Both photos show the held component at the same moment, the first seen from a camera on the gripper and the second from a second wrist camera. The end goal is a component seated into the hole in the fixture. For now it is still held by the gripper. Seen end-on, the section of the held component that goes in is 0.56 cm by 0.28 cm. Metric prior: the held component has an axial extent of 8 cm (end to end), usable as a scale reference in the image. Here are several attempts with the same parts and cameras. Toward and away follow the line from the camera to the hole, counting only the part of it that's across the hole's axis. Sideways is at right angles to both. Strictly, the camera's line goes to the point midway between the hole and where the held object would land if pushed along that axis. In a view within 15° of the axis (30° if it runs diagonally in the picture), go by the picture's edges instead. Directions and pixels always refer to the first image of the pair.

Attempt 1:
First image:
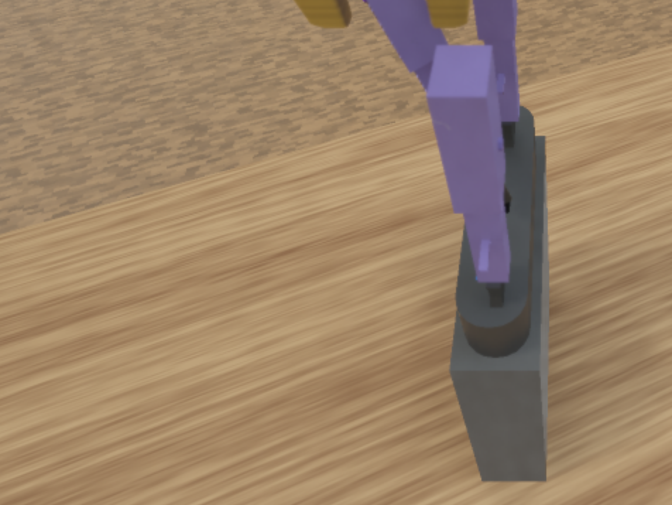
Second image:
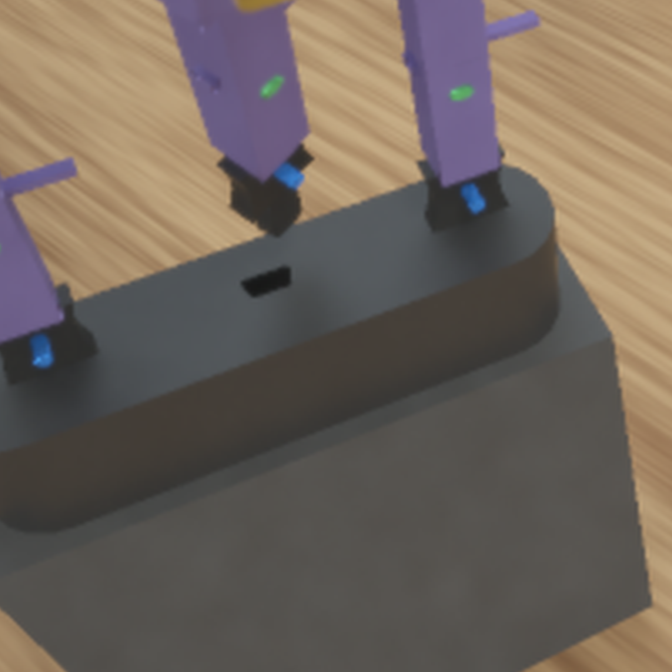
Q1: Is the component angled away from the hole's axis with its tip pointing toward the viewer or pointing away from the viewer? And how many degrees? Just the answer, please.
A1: Toward, 4 deg
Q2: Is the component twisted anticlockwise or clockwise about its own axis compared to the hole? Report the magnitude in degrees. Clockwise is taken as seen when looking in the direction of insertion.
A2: Anticlockwise, 30 deg
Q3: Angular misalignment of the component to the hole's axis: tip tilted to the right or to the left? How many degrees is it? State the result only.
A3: Right, 15 deg
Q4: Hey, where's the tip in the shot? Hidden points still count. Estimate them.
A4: (505, 197)

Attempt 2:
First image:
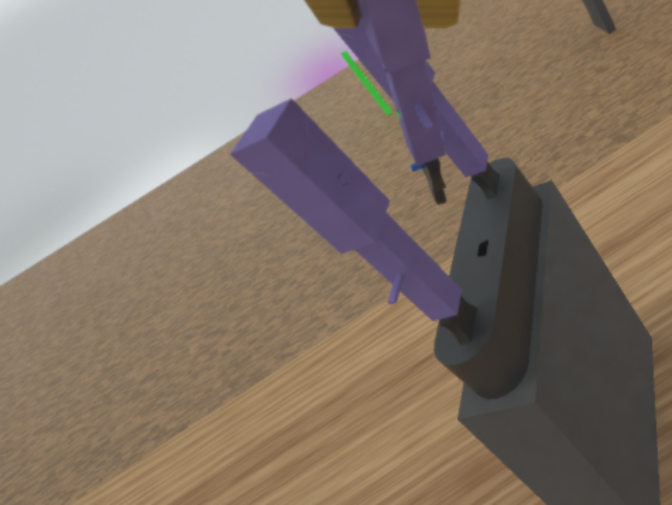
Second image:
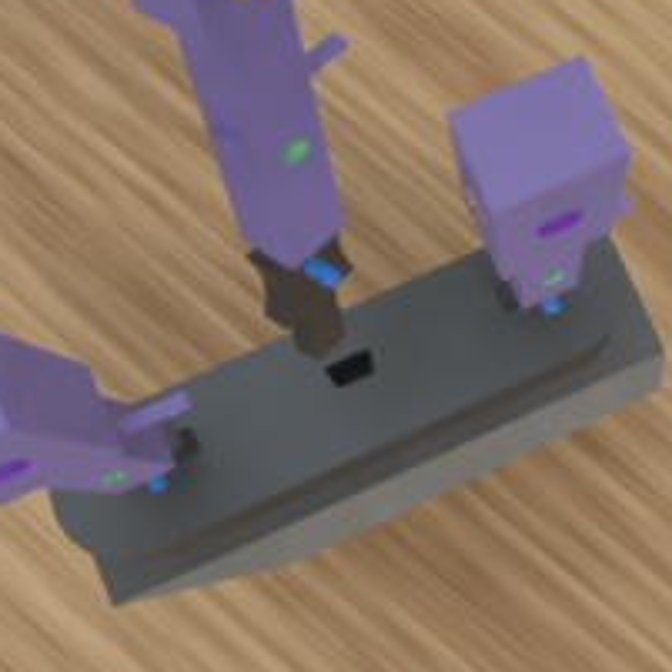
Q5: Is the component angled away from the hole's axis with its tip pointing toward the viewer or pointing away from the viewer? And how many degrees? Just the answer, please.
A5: Away, 24 deg
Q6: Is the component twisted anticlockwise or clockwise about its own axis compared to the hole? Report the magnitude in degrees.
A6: Anticlockwise, 28 deg
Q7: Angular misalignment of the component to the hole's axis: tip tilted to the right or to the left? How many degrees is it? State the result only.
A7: Left, 16 deg
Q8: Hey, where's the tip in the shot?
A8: (439, 199)

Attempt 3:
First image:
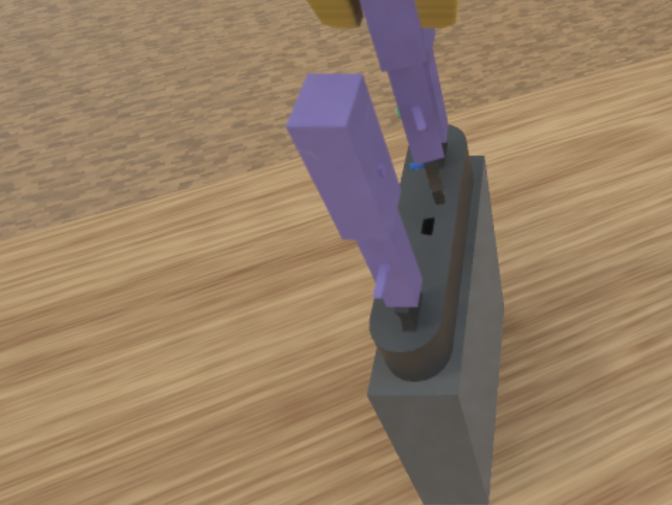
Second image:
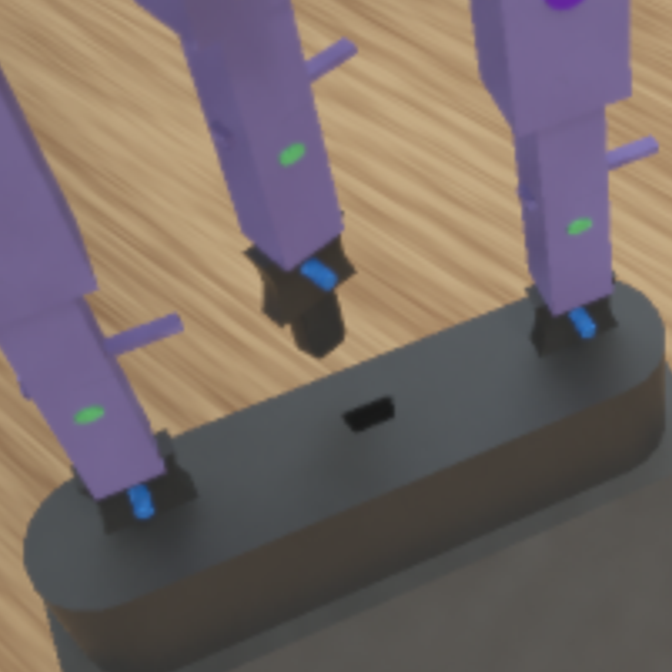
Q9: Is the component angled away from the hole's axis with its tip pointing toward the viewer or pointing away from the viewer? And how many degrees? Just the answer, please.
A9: Away, 1 deg
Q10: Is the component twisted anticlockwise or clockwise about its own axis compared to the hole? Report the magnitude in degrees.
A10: Anticlockwise, 21 deg
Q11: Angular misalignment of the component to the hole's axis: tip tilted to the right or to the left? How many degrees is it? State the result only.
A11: 0 deg
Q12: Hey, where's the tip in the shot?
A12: (439, 199)
